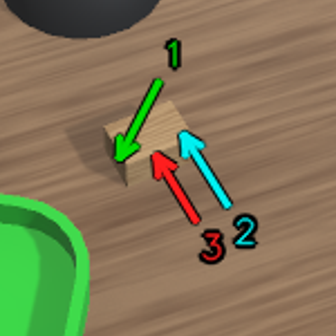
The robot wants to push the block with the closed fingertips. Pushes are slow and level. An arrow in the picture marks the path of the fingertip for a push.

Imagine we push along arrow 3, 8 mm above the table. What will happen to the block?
It slides along with almost no turn.
